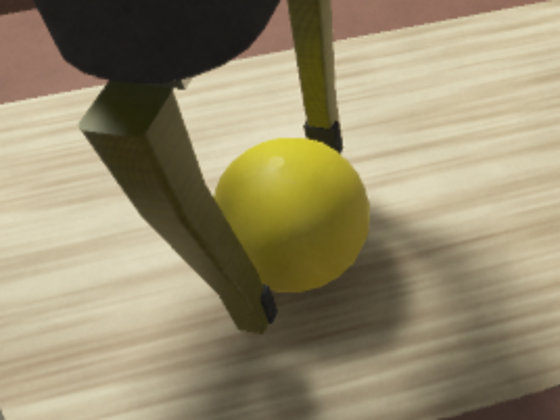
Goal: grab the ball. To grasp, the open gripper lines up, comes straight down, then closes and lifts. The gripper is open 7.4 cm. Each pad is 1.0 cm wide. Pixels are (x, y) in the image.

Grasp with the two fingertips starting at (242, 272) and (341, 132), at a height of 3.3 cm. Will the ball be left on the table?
No.
